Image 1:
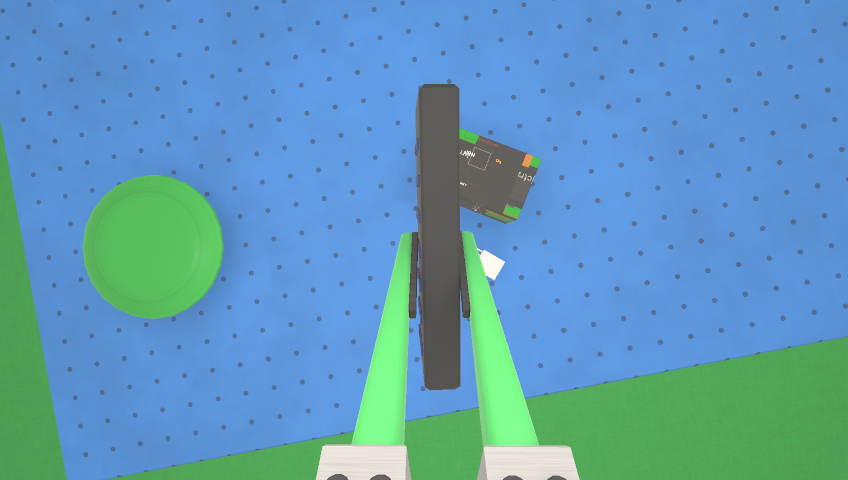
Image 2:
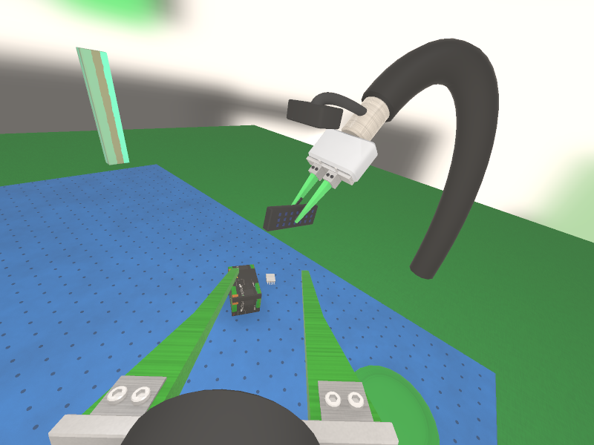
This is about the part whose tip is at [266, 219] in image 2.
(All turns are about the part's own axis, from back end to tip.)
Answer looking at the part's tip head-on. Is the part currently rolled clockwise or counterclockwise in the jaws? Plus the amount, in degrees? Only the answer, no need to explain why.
Counterclockwise, 4.3°
